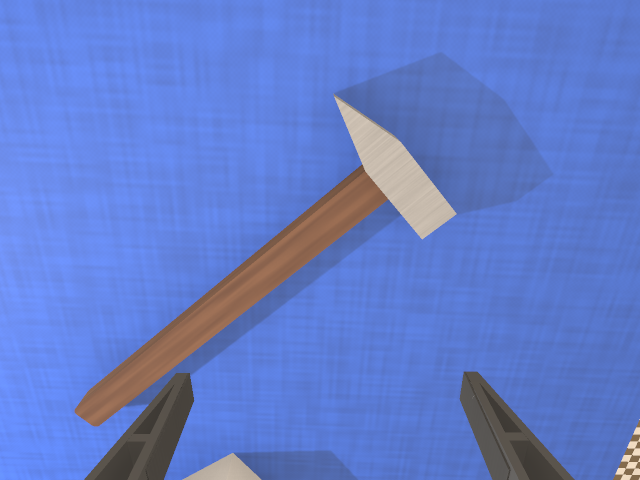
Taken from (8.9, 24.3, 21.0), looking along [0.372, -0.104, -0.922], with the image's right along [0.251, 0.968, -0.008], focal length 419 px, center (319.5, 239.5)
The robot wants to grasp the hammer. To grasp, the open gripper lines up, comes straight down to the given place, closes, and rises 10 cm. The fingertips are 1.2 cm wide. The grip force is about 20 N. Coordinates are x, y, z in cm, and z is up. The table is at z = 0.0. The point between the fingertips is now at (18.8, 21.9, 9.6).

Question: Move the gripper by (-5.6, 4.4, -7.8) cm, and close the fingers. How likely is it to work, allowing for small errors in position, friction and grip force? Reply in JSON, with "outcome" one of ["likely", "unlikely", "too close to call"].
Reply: {"outcome": "too close to call"}
